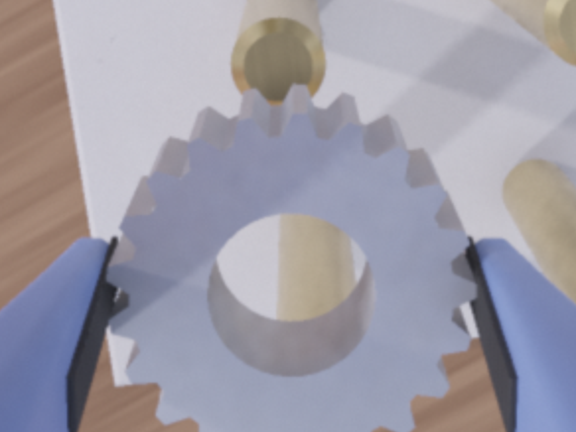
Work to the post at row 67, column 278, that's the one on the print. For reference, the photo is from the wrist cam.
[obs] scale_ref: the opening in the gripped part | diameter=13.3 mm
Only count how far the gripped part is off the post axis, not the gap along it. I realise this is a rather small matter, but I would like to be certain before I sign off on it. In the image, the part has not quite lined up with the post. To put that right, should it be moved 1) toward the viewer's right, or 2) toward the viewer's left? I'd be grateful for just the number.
2

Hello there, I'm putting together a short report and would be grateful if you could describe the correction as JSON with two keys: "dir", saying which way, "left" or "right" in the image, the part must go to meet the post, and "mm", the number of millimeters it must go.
{"dir": "left", "mm": 1.4}
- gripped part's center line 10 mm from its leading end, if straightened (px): (291, 284)

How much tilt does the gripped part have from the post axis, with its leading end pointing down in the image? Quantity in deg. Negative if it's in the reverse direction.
0
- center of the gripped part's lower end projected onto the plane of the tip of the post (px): (291, 182)
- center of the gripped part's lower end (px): (291, 248)
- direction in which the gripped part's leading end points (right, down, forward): [0.00, -0.11, 0.99]

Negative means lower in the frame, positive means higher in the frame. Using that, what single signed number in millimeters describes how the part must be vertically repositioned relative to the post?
+12.3 mm

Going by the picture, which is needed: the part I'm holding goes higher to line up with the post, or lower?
higher
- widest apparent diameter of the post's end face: 70 px
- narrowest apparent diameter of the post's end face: 68 px
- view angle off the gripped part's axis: 17 degrees
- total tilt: 0 degrees
